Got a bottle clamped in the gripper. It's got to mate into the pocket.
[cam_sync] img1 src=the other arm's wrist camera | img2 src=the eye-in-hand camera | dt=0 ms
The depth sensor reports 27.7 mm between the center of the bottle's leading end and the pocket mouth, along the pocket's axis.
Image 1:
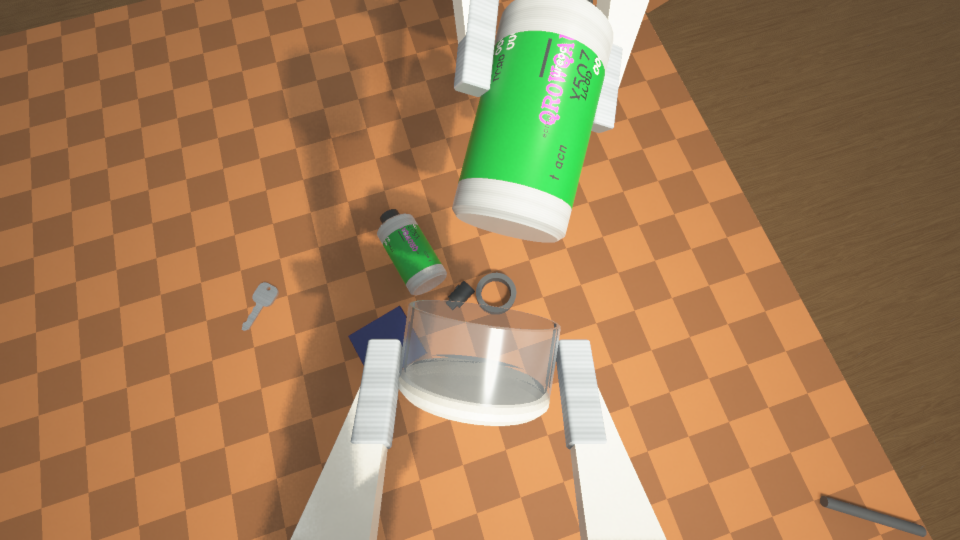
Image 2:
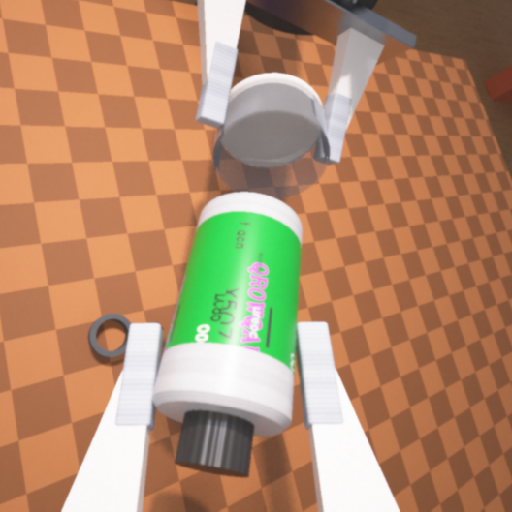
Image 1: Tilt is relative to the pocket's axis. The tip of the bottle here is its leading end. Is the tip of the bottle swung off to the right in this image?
No.
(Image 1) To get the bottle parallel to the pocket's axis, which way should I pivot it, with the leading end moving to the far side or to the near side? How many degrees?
far side, 3 deg
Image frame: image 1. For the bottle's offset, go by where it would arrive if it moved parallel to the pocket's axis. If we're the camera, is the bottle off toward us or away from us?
away from us
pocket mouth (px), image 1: [484, 313]
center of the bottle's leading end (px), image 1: [506, 229]
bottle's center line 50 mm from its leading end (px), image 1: [542, 86]
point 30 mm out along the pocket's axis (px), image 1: [498, 217]
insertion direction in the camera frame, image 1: [-0.14, 0.99, 0.02]
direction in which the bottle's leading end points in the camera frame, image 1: [-0.25, 0.97, -0.03]
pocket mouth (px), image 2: [270, 160]
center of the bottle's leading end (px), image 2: [250, 224]
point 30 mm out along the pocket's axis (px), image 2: [272, 216]
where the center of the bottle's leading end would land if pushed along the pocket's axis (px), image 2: [251, 174]
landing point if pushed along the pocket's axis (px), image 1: [494, 310]
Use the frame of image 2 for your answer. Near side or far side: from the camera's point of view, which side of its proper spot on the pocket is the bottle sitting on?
Far side
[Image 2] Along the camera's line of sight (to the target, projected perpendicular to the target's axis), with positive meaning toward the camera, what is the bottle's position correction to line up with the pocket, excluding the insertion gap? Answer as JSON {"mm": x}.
{"mm": 7.1}
